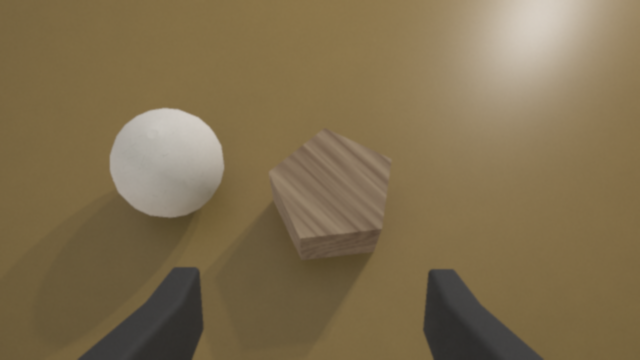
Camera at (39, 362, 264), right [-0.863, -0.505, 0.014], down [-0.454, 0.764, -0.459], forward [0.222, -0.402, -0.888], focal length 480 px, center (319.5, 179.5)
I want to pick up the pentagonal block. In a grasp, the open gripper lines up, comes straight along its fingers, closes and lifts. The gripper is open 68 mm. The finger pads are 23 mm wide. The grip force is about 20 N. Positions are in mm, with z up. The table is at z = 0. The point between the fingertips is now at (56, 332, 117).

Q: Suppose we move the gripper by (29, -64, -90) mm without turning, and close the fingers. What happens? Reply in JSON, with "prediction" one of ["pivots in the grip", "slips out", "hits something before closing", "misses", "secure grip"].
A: {"prediction": "secure grip"}
